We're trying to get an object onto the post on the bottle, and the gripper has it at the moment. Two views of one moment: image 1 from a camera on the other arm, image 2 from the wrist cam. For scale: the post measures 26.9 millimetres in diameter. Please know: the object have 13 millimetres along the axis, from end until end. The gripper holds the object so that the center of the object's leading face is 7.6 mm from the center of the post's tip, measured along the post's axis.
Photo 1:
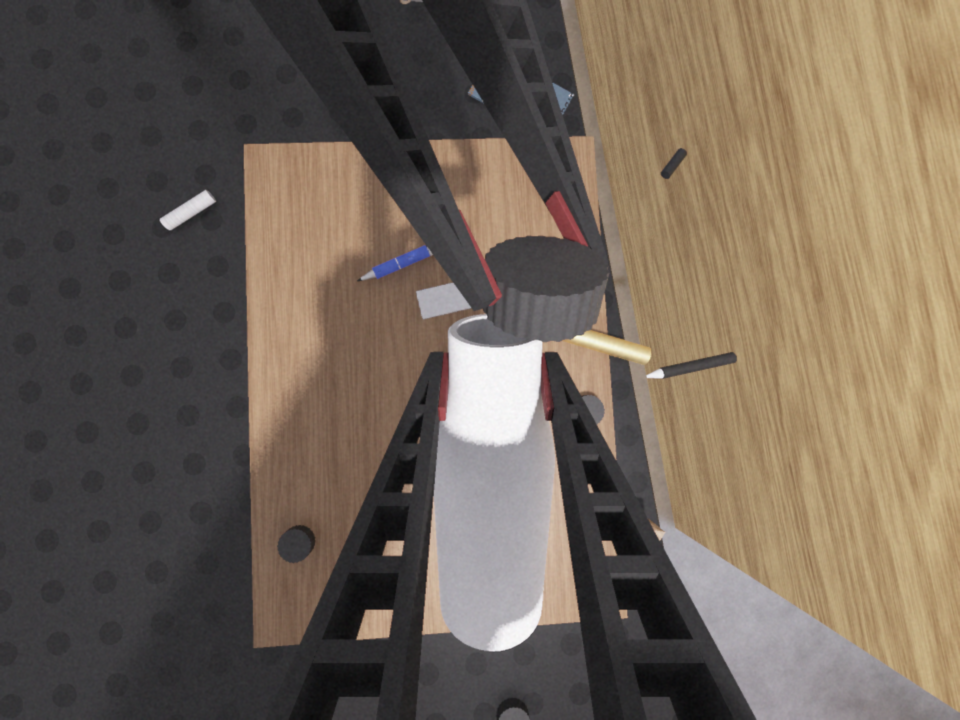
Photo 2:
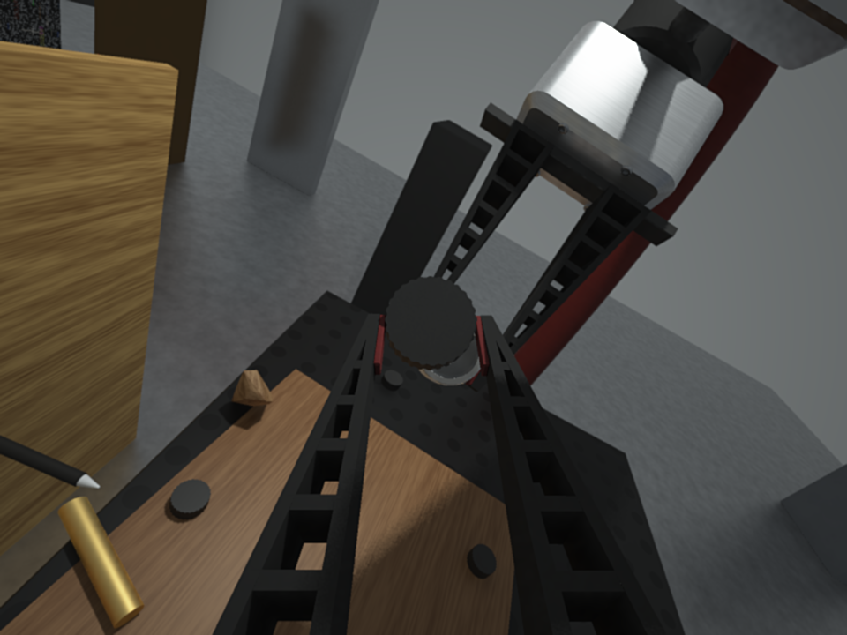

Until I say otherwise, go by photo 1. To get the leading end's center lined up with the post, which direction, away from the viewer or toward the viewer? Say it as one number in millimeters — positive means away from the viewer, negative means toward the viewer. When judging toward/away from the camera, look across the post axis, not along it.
1
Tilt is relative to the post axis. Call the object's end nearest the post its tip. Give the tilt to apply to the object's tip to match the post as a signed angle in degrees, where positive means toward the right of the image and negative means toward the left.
+3°
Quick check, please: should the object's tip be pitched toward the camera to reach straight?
Yes
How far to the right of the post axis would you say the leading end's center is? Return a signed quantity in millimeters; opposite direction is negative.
12
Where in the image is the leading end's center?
(540, 306)
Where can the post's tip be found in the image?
(495, 329)
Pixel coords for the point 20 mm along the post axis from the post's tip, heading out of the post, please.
(496, 259)
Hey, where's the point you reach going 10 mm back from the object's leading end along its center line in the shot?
(544, 273)
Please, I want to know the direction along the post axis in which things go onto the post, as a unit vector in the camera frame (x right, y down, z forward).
[0.00, 0.90, 0.44]
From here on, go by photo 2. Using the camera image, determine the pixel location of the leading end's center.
(428, 328)
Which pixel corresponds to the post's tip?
(450, 350)
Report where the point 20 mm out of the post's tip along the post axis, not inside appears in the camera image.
(451, 354)
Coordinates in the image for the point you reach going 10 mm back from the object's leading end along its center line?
(430, 321)
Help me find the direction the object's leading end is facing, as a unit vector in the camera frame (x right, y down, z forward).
[-0.07, 0.25, 0.97]
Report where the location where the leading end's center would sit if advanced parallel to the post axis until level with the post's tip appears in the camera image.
(429, 328)
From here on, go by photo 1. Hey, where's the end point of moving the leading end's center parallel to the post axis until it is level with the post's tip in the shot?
(538, 332)
